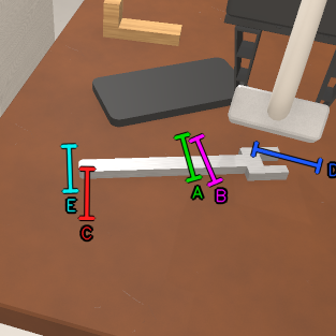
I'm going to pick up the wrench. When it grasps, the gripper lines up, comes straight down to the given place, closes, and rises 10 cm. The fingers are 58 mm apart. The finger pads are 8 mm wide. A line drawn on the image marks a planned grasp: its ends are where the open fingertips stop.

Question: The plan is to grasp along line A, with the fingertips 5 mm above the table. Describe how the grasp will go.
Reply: It's held firmly, and lifts cleanly.
